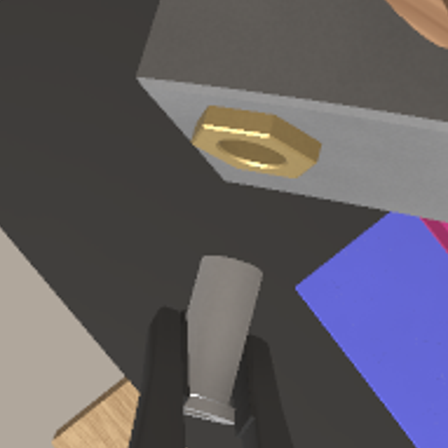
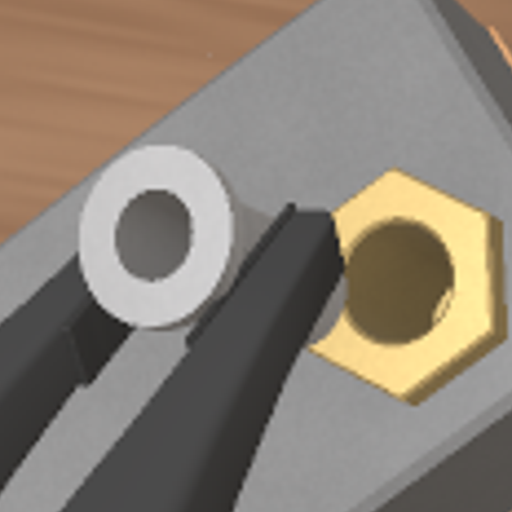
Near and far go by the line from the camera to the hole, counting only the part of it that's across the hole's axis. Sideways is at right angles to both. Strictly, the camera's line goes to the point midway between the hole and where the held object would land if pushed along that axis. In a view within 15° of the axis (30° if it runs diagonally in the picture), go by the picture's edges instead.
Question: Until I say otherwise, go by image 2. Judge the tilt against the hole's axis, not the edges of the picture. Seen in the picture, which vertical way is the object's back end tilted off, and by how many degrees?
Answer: Down, 2°
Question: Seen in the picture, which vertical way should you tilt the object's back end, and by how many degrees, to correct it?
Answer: Up, 2°
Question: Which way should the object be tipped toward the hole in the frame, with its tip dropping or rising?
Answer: dropping
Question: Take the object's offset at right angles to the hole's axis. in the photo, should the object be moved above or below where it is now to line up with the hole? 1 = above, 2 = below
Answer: 1
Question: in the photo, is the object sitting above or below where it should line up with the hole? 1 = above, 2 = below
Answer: 2
